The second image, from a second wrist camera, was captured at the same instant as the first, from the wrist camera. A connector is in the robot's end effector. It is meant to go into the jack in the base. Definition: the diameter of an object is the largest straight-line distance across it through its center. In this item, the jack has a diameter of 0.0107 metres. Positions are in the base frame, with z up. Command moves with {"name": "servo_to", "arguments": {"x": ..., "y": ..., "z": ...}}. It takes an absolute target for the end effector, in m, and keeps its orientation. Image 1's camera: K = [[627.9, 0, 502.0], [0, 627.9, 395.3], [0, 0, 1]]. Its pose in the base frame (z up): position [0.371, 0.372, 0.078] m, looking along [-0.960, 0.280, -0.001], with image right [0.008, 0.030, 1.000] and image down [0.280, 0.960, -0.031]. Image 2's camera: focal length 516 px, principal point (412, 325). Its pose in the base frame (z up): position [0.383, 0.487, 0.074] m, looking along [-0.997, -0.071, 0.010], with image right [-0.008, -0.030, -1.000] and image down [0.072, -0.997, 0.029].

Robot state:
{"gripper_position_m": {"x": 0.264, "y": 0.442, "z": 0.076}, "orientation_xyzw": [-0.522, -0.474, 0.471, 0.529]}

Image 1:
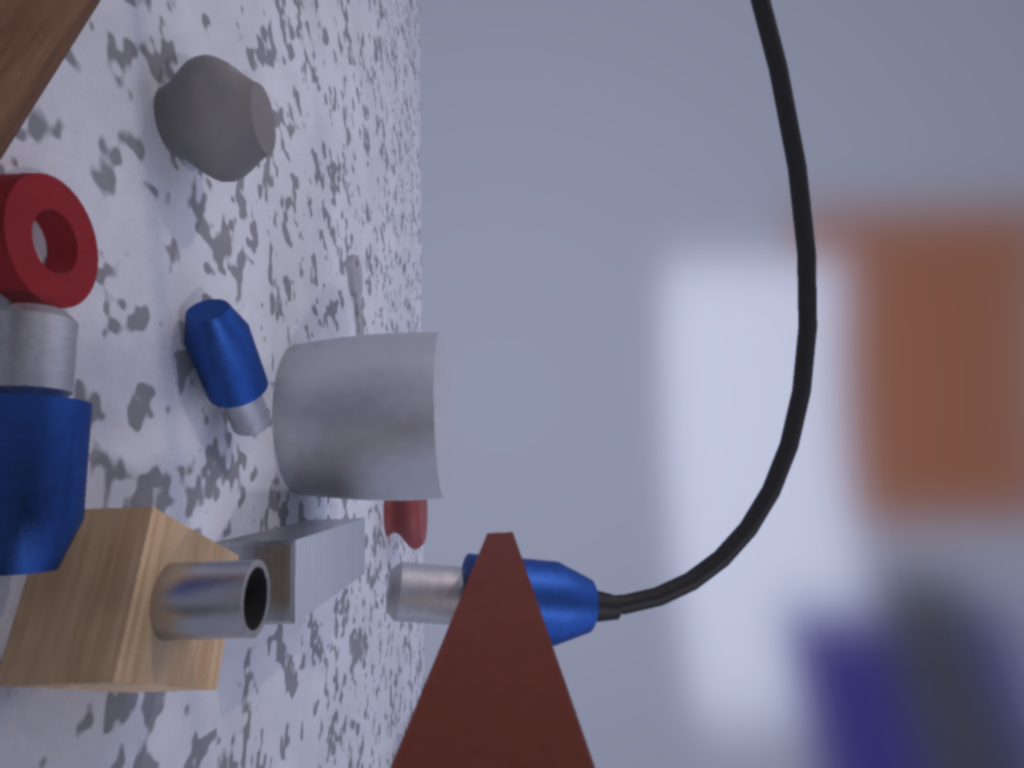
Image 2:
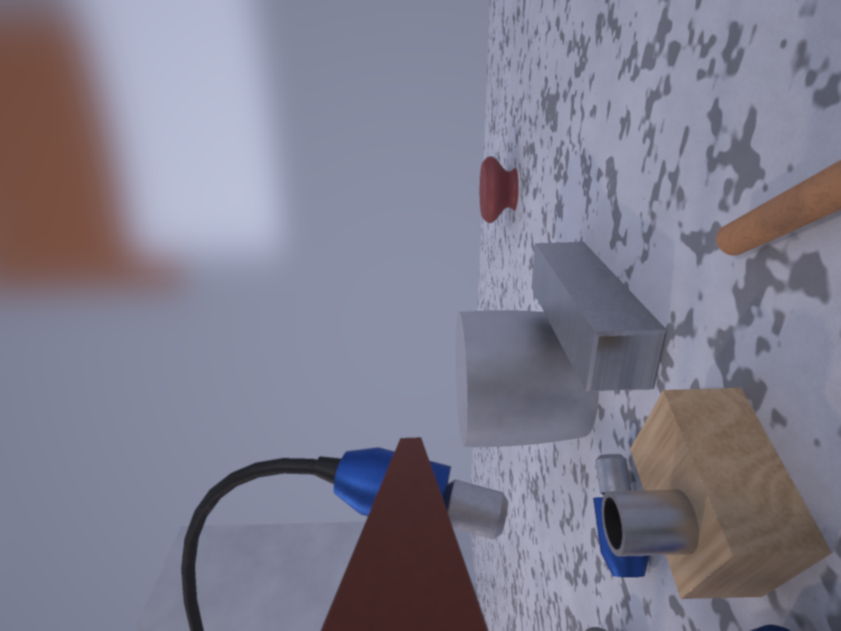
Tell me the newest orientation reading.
[-0.522, -0.474, 0.471, 0.529]

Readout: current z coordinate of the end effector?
0.076 m

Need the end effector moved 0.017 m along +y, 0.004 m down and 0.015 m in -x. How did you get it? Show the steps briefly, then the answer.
Now at {"x": 0.264, "y": 0.442, "z": 0.076}
Move by {"x": -0.015, "y": 0.017, "z": -0.004}
x: 0.264 - 0.015 = 0.249
y: 0.442 + 0.017 = 0.459
z: 0.076 - 0.004 = 0.072
=> {"name": "servo_to", "arguments": {"x": 0.249, "y": 0.459, "z": 0.072}}
